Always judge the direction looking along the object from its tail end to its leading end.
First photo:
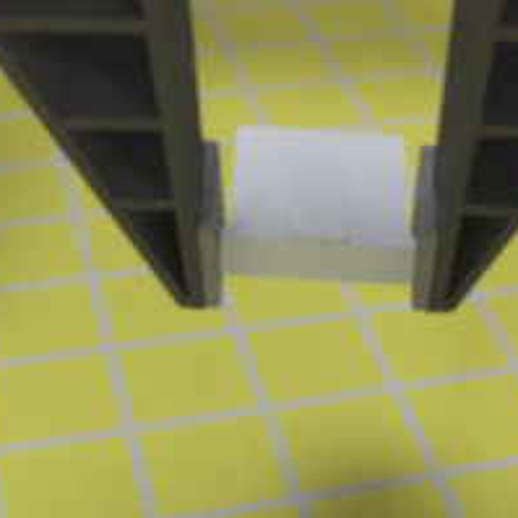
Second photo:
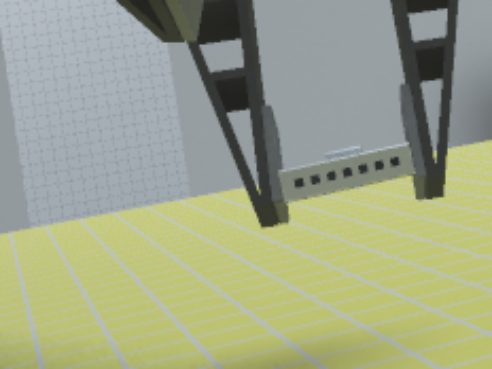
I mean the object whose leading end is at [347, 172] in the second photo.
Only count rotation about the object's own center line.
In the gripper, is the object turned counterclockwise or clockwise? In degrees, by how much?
3 degrees clockwise
